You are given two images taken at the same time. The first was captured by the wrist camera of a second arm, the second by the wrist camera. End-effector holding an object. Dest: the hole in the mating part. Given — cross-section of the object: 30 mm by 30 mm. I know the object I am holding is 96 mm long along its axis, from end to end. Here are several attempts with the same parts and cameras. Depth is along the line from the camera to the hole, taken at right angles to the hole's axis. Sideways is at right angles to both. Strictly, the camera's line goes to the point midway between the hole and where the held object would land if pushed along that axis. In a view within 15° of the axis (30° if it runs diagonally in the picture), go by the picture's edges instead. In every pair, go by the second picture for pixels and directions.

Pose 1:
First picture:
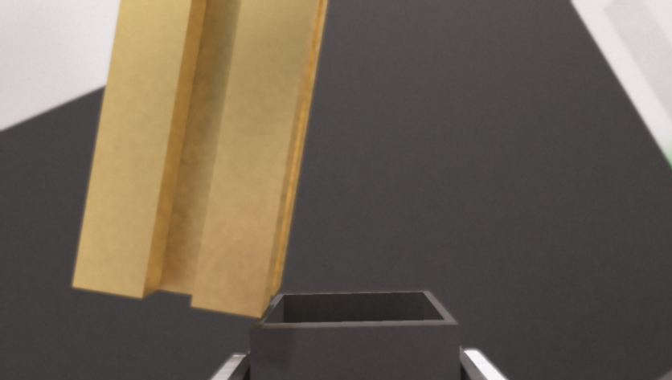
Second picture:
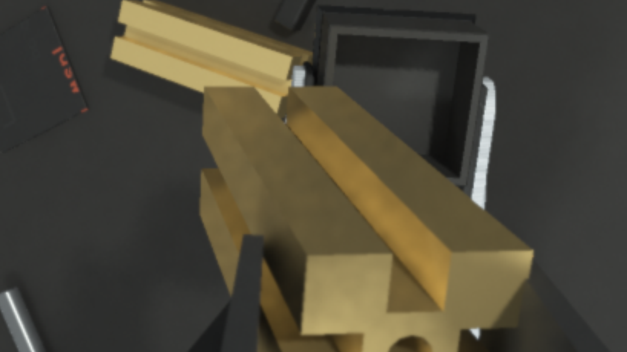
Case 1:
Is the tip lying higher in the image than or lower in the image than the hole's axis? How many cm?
lower, 0.9 cm
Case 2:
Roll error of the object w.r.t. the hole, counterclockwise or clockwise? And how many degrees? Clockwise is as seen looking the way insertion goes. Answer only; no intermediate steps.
counterclockwise, 1°
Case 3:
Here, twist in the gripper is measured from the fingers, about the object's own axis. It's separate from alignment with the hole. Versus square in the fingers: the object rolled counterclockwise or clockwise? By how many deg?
0°
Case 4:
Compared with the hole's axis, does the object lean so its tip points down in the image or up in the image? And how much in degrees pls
up, 2°
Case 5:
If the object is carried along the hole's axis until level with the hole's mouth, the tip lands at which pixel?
(267, 144)
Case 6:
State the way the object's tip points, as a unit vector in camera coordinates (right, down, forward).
[-0.14, -0.36, 0.92]

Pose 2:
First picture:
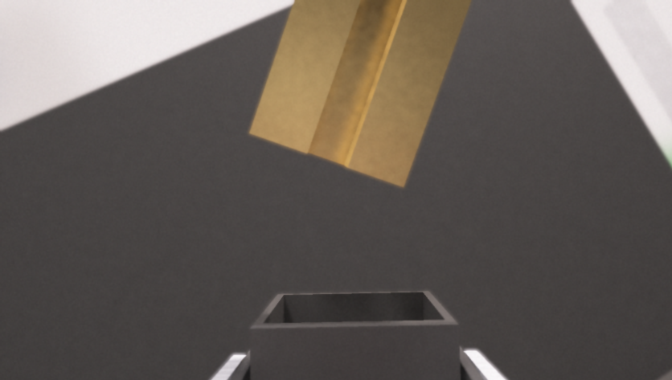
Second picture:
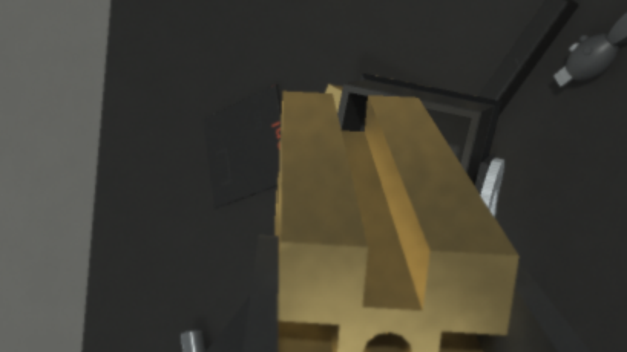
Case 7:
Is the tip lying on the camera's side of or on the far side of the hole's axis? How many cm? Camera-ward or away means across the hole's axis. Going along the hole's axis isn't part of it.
far side, 0.2 cm
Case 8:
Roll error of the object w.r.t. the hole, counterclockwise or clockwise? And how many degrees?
counterclockwise, 6°
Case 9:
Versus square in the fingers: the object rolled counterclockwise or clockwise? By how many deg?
0°
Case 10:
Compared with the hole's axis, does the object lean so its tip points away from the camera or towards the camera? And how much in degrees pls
away, 14°
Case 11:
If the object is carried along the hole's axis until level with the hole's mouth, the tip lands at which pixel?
(378, 146)
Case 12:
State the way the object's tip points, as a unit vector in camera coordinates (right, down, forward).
[0.08, -0.33, 0.94]

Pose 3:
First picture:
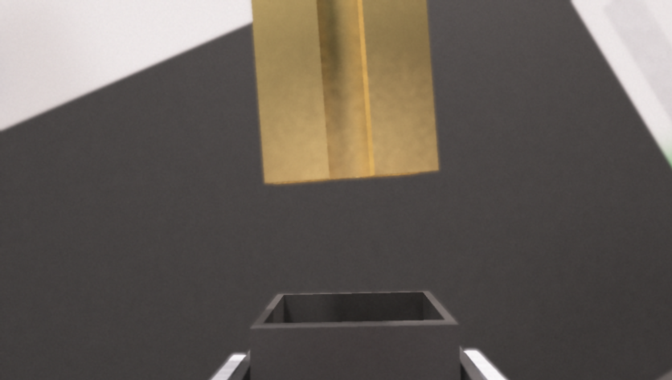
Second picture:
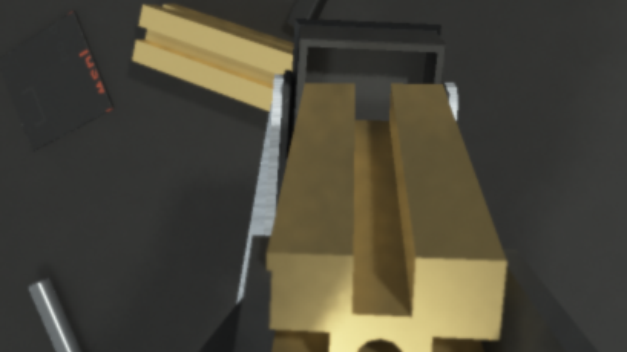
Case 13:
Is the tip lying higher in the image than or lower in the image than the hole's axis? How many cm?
lower, 0.2 cm
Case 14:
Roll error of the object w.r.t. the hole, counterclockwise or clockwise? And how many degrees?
counterclockwise, 3°
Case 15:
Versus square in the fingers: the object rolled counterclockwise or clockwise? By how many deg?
counterclockwise, 3°
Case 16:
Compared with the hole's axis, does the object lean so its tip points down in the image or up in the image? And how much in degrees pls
up, 2°
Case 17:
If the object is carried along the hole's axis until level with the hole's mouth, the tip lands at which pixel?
(363, 121)
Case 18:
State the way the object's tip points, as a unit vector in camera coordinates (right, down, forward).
[0.15, -0.37, 0.92]
